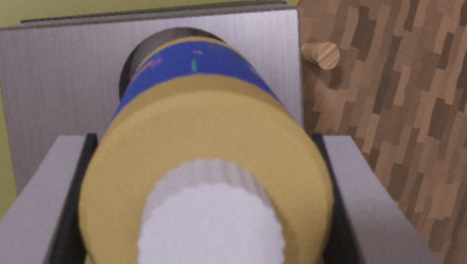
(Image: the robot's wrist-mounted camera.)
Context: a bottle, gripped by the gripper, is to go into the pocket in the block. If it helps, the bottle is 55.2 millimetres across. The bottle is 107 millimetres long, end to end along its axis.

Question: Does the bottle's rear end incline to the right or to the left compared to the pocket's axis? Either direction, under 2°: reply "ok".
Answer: right

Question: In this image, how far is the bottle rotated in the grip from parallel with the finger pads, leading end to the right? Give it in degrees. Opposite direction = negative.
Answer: -3

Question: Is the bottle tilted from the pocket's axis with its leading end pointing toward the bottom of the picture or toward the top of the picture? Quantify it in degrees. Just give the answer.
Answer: up, 1°

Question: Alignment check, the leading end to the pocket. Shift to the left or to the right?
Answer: left

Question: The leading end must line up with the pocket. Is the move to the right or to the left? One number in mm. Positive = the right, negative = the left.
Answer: -5.6

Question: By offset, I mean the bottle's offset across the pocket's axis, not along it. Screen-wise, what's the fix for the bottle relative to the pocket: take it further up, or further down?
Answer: Take it further up on the screen.

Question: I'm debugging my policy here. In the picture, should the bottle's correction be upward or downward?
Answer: Upward

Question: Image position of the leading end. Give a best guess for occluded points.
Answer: (195, 102)

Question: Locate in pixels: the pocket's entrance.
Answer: (183, 91)

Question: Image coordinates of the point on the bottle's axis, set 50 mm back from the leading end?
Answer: (200, 144)

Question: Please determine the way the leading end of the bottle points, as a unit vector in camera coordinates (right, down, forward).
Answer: [-0.05, -0.21, 0.98]

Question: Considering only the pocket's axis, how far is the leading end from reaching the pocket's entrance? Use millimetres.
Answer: Can't tell exactly from nearly end-on: roughly 2 to 24 mm. A look from the side would settle it.

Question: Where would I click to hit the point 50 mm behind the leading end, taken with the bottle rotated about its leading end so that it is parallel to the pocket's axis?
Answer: (192, 141)

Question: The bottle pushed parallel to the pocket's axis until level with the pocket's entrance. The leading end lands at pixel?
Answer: (196, 93)

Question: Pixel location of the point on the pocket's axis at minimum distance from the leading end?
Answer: (181, 100)
